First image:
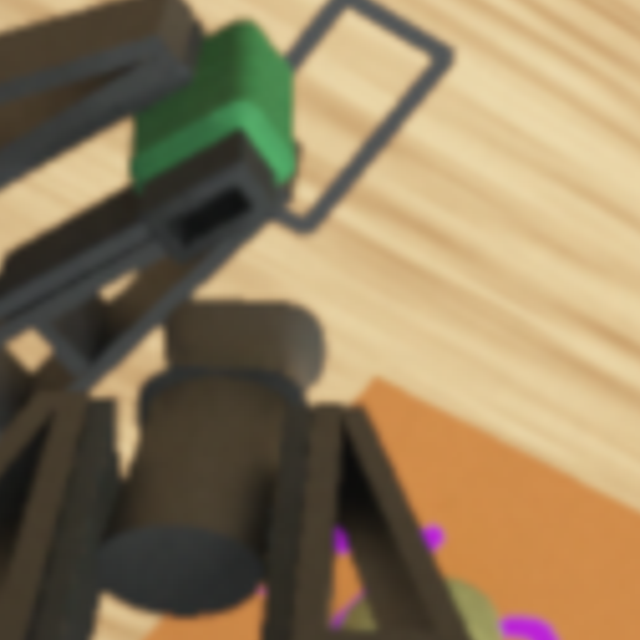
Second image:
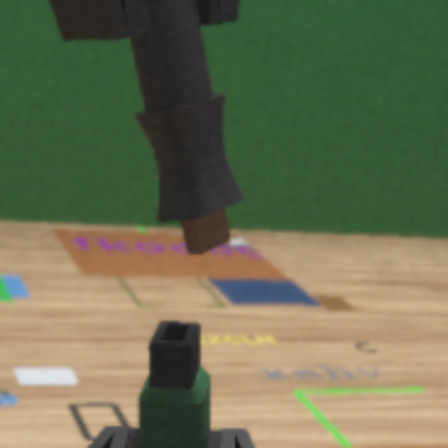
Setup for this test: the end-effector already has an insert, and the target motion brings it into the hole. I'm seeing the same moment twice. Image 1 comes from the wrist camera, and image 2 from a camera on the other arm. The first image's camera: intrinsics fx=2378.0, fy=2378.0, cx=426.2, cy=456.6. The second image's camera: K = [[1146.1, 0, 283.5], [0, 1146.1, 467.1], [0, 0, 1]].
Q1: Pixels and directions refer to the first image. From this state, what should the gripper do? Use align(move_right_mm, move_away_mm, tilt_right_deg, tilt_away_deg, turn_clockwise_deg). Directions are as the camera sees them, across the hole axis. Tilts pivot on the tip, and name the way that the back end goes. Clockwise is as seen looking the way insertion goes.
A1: align(-3.8, -2.8, 6, 10, -32)
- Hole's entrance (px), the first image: (208, 216)
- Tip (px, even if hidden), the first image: (251, 322)
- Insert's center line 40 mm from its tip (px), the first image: (182, 555)
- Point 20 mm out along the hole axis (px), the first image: (202, 350)
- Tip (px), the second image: (209, 247)
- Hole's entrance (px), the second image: (175, 331)
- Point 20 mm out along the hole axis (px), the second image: (174, 184)
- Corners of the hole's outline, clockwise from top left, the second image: (168, 323), (189, 324), (182, 341), (160, 340)
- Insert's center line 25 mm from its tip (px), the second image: (169, 51)
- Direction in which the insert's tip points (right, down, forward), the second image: [0.18, 0.90, 0.39]
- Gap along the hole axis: 1.15 cm
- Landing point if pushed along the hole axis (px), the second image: (209, 330)
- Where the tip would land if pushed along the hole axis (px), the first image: (253, 247)

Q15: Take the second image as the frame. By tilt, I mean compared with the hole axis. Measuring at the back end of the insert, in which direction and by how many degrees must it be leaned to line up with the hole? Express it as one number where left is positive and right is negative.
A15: -12°

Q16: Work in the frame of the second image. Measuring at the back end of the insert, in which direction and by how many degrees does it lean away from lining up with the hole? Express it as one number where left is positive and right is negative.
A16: +12°

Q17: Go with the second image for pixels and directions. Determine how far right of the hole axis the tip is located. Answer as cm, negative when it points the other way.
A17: +0.46

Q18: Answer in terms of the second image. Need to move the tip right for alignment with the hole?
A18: No
